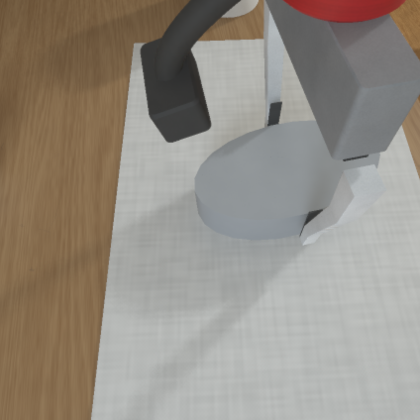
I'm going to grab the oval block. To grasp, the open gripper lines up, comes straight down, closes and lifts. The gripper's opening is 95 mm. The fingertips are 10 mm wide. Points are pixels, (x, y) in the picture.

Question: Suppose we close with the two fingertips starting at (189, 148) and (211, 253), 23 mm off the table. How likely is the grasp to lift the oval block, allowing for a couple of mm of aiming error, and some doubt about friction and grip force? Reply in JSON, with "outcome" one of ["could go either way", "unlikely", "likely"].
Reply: {"outcome": "unlikely"}
